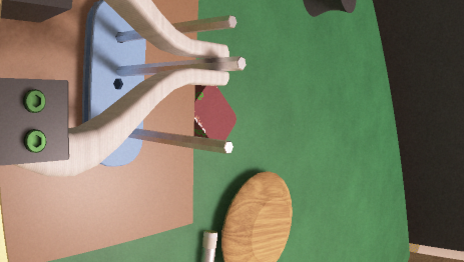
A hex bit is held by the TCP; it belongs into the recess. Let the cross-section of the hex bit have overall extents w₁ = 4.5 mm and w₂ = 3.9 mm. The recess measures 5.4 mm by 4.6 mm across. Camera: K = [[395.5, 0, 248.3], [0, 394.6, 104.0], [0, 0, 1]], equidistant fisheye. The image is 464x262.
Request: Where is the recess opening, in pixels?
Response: [118, 83]
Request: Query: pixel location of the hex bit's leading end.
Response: [119, 71]
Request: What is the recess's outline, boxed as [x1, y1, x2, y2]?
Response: [113, 78, 123, 89]
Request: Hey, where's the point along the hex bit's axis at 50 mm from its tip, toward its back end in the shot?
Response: [199, 65]
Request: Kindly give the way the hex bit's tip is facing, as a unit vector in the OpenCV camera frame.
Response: [-0.77, -0.02, 0.63]
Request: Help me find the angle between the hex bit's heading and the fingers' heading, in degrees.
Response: 88°
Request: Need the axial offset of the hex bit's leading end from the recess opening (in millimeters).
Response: 0.2 mm
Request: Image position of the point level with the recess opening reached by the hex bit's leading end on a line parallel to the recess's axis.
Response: [119, 71]
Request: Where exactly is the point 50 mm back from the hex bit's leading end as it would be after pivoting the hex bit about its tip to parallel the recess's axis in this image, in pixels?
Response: [202, 68]
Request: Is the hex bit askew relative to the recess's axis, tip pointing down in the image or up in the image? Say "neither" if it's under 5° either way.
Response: neither
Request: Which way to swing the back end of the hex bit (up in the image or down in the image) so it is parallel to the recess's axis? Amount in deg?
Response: Down, 1°
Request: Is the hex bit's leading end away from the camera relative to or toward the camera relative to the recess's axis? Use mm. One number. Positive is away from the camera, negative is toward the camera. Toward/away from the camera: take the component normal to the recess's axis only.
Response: 0.8
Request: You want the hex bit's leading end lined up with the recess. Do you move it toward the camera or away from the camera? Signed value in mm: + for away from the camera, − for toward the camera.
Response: -0.8
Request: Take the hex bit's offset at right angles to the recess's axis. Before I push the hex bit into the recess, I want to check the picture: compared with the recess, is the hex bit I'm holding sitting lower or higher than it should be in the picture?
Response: higher
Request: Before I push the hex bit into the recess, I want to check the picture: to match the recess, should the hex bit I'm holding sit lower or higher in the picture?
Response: lower
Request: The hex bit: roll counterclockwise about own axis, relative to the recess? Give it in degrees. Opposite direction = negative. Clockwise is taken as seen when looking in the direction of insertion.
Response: -12
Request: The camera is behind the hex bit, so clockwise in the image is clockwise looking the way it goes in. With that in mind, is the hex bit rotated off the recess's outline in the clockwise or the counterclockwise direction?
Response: It's rotated off in the clockwise direction.
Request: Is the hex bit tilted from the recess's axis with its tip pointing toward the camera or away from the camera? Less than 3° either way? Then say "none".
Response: none
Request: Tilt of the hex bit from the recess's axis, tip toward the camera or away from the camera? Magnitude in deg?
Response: Away, 2°
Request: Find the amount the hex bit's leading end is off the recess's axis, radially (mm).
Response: 5.3 mm
